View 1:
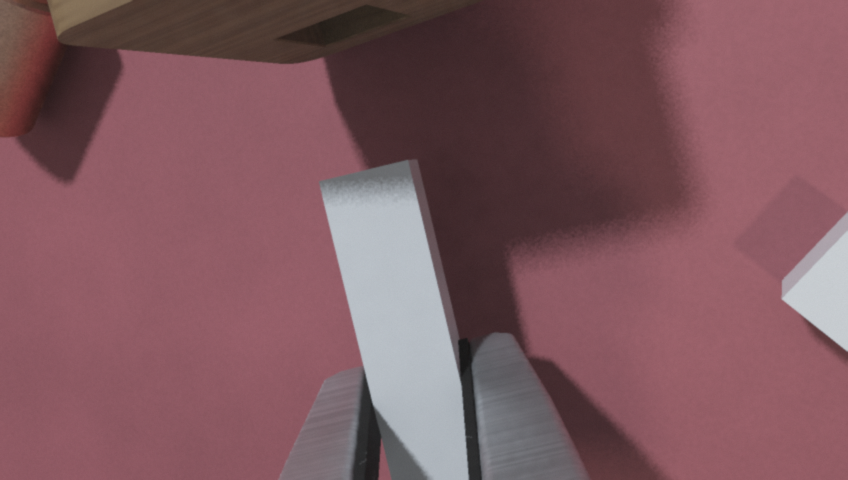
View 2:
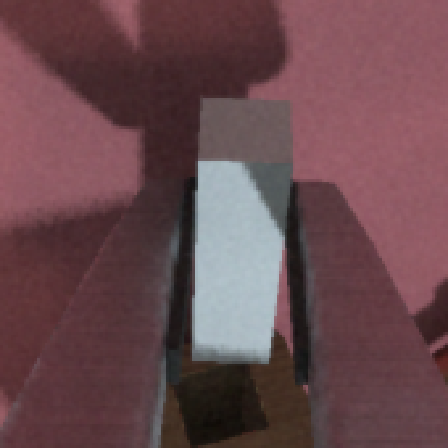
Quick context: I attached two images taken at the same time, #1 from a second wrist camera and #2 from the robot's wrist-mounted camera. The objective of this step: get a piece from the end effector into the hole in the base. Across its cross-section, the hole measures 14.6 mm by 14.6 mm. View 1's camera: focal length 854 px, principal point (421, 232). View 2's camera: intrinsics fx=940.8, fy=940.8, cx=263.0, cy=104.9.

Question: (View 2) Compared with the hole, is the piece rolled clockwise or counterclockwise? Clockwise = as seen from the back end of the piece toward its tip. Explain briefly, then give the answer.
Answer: Across its tip, its midline runs from (194, 328) to (268, 331)
Matched to the hole, that would run from (195, 338) to (266, 321)
So it's rolled about 18° clockwise
Final answer: clockwise
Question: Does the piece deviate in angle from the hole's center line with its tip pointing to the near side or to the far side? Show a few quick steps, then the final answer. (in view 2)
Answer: If it were straight, the piece would be seen about 33° from end-on
It's seen about 35° from end-on
Its back end leans 35 - 33 = 2° to the far side, so its tip points to the near side
Final answer: near side
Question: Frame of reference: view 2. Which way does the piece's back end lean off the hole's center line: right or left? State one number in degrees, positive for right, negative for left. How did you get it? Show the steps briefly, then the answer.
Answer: Tip at (231, 329)
30 mm back along its center line: (239, 214)
If it were straight, that would be at (235, 219)
The difference has a component of 4.7 px right
At about 6.58 px/mm, that's 4.7 / 6.58 = 0.7 mm
Its back end leans asin(0.7 / 30) = 1° that way, so its tip points left
Final answer: 1
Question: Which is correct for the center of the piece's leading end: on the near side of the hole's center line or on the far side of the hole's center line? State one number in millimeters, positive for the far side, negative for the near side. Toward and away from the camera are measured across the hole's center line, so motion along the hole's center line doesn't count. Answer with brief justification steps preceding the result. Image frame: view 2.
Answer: View 2: tip at (231, 329), hole at (219, 401)
View 1: tip at (370, 169), hole at (344, 27)
Let g be the gap along the axis, d the offset away from view 2's camera, and s the offset to the right in view 2
s ≈ 1.9 mm
In view 2 it looks 11.9 mm out along the axis: 0.48 g + 0.88 d - 0.01 s = 11.9
In view 1 it looks 20.4 mm out along the axis: 0.98 g + 0.21 d + 0.03 s = 20.4
Solving: g = 20.2 mm, d = 2.5 mm
Final answer: 2.5
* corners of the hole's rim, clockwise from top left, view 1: (273, 39), (365, 5), (410, 16), (326, 46)
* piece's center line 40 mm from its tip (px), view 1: (433, 432)
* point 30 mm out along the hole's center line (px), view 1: (397, 232)
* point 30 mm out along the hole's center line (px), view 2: (220, 309)
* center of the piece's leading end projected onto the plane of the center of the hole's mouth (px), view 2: (229, 390)
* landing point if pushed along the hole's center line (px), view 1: (335, 34)
